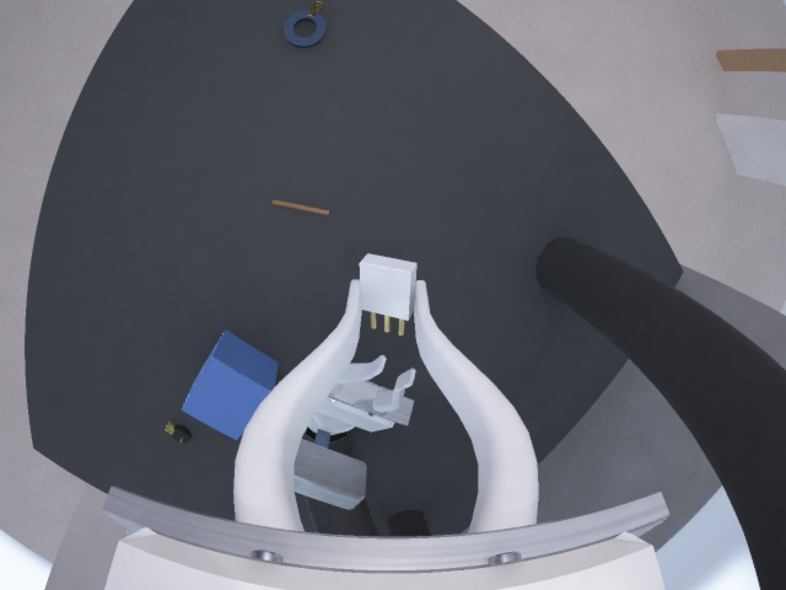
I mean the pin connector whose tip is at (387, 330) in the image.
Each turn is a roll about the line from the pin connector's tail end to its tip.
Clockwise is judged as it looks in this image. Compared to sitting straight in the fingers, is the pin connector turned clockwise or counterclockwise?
Clockwise
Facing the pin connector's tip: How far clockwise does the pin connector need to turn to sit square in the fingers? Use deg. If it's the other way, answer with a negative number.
20
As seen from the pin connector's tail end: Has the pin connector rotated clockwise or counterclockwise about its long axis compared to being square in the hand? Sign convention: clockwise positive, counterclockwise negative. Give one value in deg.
20
